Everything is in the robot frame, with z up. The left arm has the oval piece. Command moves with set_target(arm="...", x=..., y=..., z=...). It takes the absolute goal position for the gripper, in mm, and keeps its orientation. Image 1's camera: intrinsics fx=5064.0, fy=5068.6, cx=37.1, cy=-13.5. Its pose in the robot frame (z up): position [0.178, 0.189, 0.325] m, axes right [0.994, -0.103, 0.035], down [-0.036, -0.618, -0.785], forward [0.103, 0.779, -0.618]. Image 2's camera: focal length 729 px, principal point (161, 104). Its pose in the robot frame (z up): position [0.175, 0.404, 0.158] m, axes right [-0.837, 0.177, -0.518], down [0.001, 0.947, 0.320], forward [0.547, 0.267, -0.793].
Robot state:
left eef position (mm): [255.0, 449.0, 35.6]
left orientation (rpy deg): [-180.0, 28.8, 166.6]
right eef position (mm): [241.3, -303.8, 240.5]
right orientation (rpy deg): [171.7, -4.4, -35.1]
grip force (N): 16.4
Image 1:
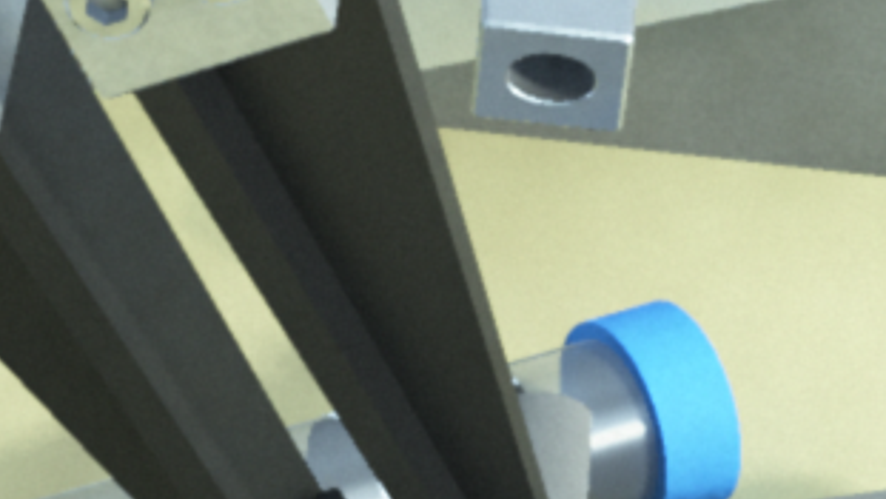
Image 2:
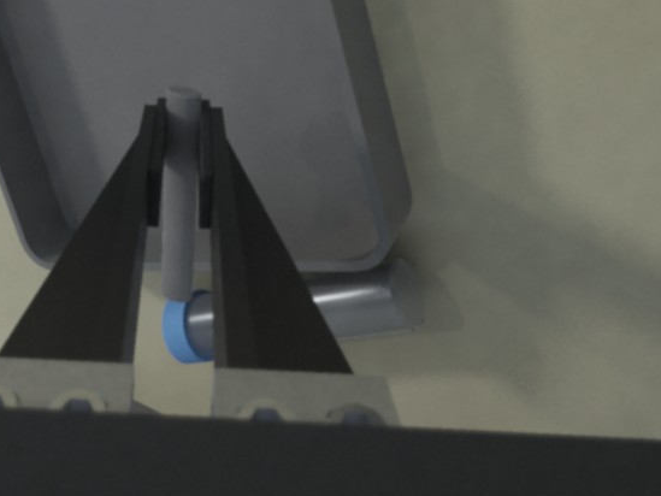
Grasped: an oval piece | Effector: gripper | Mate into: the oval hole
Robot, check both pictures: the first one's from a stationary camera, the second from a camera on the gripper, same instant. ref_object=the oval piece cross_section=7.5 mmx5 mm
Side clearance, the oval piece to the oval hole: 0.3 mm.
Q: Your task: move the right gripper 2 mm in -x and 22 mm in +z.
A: set_target(arm="right", x=239.3, y=-303.8, z=262.5)
